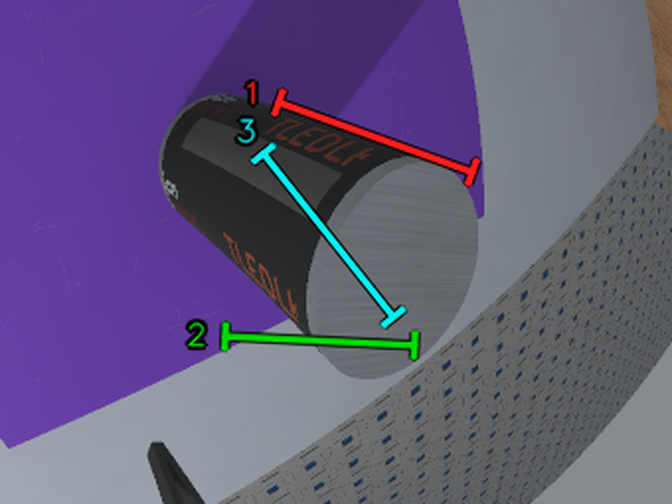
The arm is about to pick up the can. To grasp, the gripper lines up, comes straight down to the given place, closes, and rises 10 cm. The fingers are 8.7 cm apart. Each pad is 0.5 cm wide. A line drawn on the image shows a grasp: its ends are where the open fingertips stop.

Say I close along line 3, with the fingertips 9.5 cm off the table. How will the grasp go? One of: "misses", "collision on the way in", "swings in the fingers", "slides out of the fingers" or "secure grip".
secure grip
